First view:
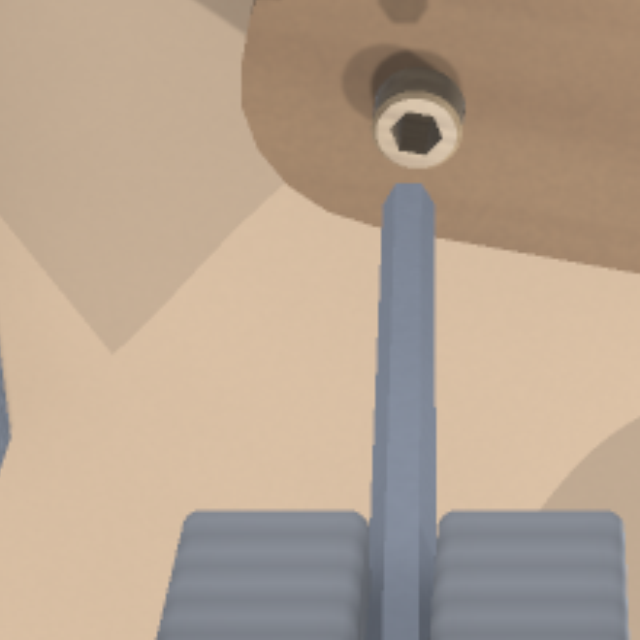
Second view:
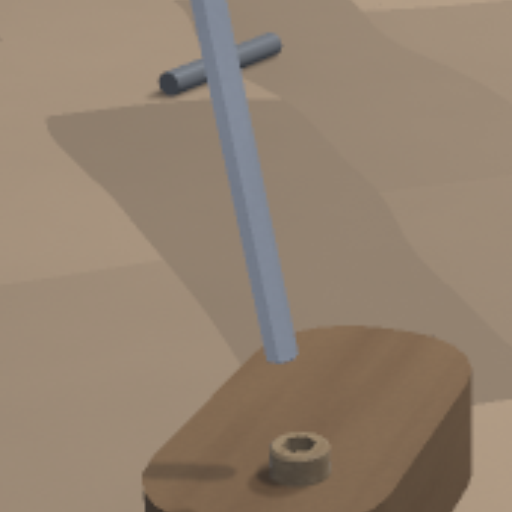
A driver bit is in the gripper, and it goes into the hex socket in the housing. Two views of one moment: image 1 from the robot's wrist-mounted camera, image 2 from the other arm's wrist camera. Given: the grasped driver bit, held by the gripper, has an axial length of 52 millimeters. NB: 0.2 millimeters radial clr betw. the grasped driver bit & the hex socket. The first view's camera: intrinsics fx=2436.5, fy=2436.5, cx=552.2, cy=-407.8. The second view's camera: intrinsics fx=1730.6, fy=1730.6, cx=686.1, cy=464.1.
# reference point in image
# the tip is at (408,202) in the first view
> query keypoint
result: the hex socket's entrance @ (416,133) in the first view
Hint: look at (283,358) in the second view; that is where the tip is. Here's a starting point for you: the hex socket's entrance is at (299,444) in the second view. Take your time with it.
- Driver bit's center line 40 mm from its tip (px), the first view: (402,546)
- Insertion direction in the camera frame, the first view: [0.02, -0.36, 0.93]
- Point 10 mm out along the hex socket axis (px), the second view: (294,363)
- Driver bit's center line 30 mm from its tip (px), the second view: (226,85)
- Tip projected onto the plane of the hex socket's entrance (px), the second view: (288,442)
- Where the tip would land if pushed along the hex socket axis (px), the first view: (419,118)

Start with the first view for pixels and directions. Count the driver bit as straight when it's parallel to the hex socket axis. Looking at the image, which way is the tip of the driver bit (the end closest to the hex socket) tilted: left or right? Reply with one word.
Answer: left

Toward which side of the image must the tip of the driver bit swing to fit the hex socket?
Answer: Right

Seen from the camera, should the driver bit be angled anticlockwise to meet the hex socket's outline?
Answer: No

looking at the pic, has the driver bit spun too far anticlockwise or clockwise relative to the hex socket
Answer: anticlockwise

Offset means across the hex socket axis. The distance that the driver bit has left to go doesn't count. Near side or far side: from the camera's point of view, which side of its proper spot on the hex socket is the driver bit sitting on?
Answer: Near side

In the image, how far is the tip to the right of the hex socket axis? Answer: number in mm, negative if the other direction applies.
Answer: 0

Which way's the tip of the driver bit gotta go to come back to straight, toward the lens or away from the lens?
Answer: Toward

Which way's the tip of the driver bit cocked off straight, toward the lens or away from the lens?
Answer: Away
